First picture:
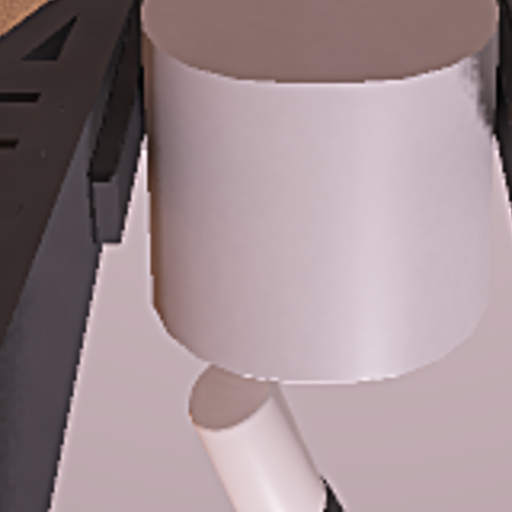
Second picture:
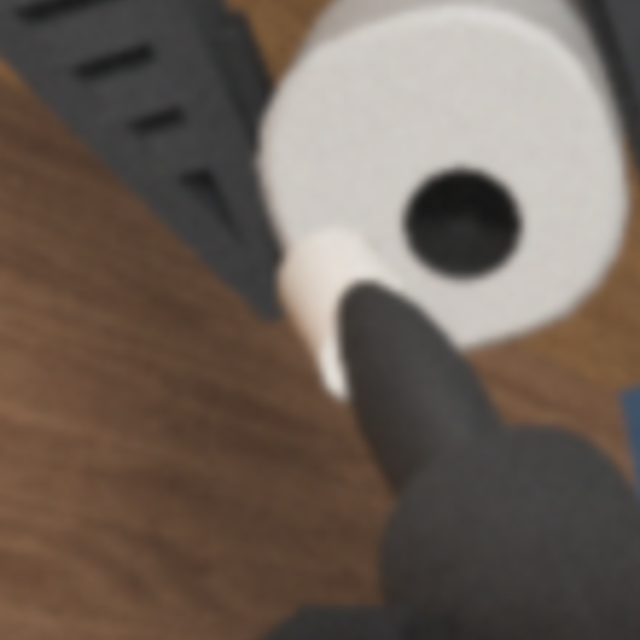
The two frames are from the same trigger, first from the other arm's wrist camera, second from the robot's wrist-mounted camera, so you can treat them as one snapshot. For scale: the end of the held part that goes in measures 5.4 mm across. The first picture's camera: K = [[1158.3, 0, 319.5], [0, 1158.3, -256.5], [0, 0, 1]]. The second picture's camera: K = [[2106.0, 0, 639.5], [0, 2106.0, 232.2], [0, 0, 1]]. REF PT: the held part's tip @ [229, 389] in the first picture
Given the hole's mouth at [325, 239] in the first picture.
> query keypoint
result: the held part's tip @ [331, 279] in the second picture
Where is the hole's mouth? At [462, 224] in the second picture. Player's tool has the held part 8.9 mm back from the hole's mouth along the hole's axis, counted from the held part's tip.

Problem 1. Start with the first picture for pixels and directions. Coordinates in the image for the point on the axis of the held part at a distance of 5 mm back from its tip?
[257, 447]
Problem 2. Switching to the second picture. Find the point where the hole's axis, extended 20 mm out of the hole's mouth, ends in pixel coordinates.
[437, 364]
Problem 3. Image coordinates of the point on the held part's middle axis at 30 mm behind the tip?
[511, 550]
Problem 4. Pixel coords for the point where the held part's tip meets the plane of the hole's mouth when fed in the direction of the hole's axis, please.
[350, 223]
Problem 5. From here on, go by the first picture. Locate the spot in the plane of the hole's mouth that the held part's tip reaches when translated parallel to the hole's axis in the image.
[227, 260]
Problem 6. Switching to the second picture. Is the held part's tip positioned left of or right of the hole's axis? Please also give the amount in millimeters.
Left, 5.8 mm
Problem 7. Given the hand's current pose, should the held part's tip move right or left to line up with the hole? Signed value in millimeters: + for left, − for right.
-5.8
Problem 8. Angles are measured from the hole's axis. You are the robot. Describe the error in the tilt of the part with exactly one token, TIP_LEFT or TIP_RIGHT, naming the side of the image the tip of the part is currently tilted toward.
TIP_LEFT
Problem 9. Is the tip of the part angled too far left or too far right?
Too far left
